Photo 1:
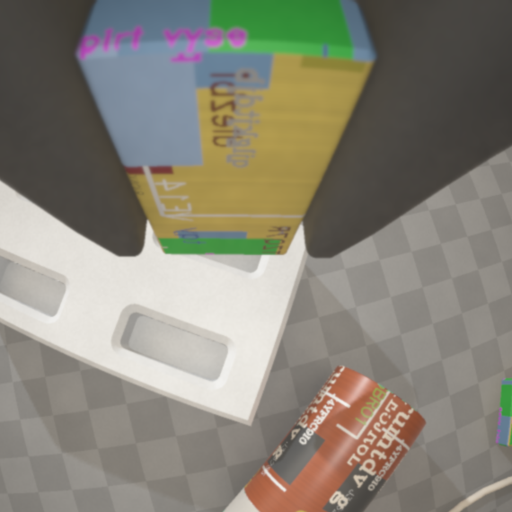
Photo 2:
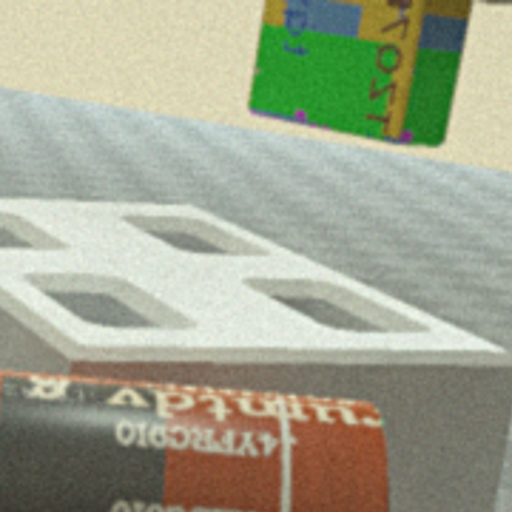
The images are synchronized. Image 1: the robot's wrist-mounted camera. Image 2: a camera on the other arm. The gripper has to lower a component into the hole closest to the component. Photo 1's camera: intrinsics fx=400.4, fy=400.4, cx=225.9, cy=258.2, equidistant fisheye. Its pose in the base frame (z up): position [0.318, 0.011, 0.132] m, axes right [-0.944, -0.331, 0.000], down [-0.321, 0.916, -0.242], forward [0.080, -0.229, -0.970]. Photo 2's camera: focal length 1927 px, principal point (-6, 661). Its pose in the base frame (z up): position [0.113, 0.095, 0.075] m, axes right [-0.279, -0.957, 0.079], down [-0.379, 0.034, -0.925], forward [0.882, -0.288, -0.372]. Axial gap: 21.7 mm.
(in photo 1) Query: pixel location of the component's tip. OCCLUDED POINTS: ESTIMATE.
(224, 236)

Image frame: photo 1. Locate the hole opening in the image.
(212, 238)

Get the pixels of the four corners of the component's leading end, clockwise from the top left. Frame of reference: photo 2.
(250, 114), (292, 117), (439, 148), (396, 145)

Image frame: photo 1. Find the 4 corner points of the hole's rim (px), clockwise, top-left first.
(171, 205), (267, 237), (255, 273), (157, 239)

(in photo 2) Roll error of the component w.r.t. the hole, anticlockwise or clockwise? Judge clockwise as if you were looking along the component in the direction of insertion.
Anticlockwise

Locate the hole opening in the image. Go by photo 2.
(331, 304)

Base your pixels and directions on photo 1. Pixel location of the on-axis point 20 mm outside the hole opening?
(209, 211)

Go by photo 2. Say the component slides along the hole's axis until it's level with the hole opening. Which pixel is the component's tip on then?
(316, 312)

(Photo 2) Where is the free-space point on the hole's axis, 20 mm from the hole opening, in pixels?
(355, 140)

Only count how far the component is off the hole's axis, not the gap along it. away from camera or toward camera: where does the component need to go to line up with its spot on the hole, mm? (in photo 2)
away from camera, 6.7 mm

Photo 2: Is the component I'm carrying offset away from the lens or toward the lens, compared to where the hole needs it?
It's offset toward the lens.

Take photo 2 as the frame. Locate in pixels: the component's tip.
(342, 130)

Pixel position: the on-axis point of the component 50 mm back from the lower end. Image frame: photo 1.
(226, 61)

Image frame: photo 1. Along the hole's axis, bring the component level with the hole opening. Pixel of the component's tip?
(225, 260)

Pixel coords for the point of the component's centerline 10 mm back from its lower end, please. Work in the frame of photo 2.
(358, 42)

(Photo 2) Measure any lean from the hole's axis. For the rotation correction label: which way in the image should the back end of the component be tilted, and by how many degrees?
Left, 2.2°

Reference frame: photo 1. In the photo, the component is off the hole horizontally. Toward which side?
The right side

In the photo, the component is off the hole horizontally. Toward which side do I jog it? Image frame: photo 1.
The left side
